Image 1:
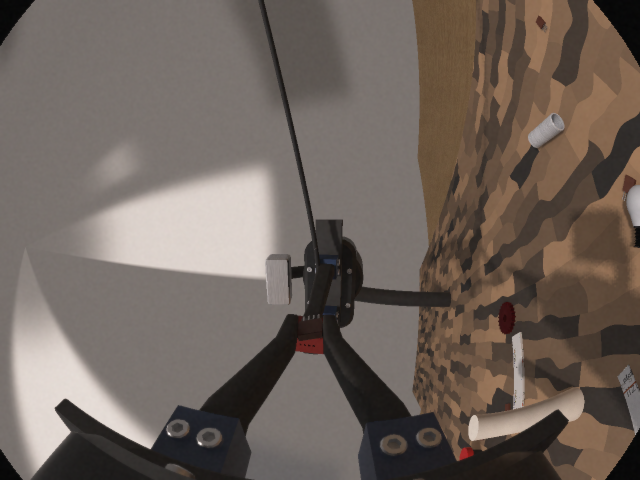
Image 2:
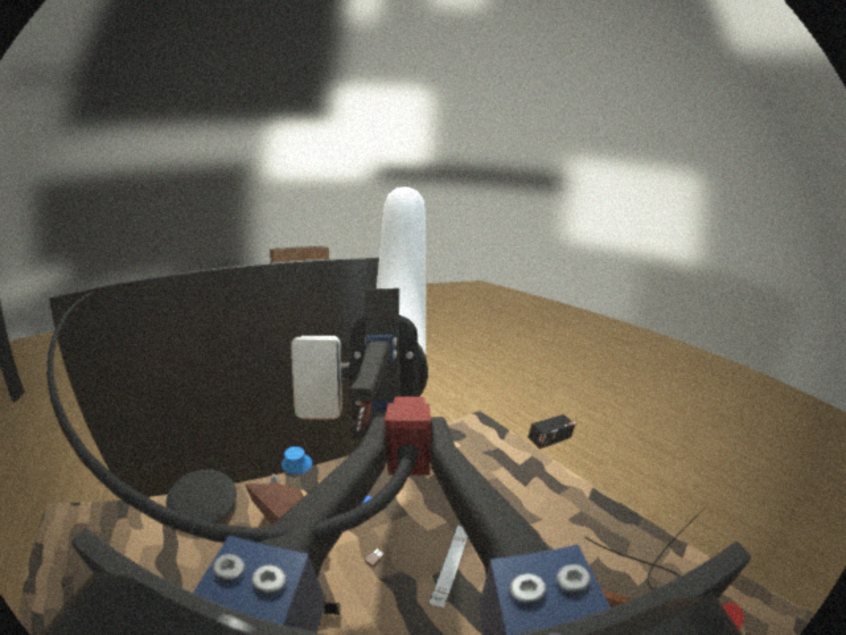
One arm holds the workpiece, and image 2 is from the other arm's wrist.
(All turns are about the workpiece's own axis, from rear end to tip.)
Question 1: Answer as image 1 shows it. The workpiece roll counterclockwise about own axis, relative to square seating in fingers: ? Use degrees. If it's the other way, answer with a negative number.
12
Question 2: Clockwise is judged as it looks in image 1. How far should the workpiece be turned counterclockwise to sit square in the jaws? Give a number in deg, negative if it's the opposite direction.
-12
